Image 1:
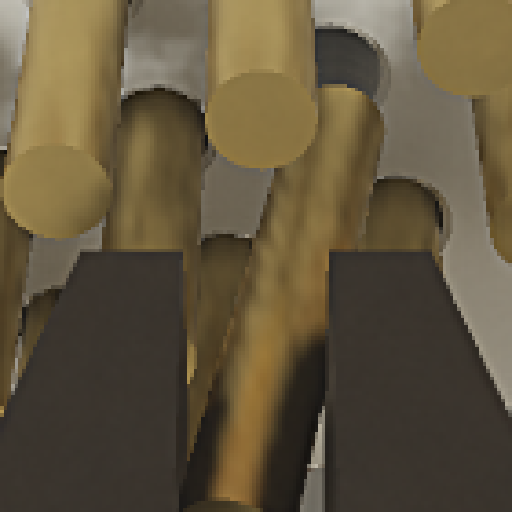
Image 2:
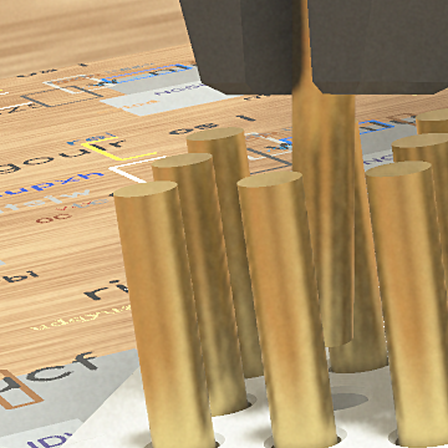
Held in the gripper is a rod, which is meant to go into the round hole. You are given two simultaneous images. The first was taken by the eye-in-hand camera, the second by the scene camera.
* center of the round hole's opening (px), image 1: (329, 78)
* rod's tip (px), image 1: (337, 127)
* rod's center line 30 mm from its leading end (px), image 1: (265, 401)
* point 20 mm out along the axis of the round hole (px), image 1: (337, 239)
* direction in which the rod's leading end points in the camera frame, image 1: [0.16, -0.59, 0.80]
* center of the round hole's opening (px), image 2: (333, 398)
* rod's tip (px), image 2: (322, 336)
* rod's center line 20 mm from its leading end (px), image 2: (323, 146)
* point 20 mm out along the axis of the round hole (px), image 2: (308, 208)
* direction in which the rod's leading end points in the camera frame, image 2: [0.01, 0.94, 0.35]
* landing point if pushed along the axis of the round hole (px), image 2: (331, 398)
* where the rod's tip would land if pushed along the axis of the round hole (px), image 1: (334, 78)
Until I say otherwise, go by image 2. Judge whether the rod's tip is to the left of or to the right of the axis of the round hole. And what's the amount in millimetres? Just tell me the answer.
left, 0.3 mm
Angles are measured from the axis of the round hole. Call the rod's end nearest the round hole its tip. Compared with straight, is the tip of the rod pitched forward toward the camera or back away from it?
The tip is pitched back away from the camera.
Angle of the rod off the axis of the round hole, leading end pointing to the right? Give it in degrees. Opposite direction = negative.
-7
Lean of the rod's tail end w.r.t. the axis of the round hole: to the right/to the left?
right
